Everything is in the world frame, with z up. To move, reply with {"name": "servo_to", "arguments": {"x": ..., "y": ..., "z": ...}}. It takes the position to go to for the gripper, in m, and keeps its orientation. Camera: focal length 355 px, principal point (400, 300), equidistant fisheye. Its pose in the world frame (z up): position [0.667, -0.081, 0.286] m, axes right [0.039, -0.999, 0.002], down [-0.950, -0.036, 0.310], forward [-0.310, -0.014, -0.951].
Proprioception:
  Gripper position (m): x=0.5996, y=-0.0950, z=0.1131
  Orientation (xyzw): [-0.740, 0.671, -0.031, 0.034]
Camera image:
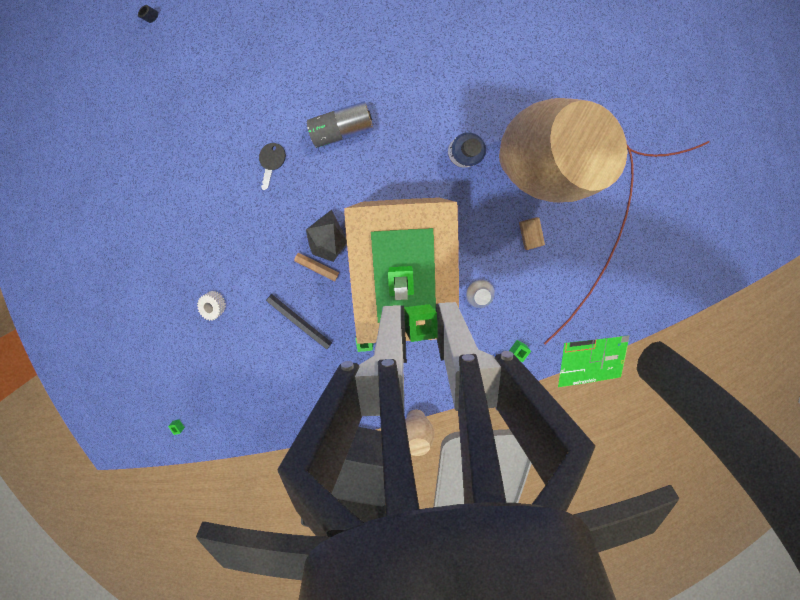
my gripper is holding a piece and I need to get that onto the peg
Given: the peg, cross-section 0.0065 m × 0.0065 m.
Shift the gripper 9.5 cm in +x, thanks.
{"name": "servo_to", "arguments": {"x": 0.6946, "y": -0.0950, "z": 0.1131}}

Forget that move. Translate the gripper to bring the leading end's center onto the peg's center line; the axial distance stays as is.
{"name": "servo_to", "arguments": {"x": 0.6123, "y": -0.0858, "z": 0.1131}}

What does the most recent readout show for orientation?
[-0.740, 0.671, -0.031, 0.034]
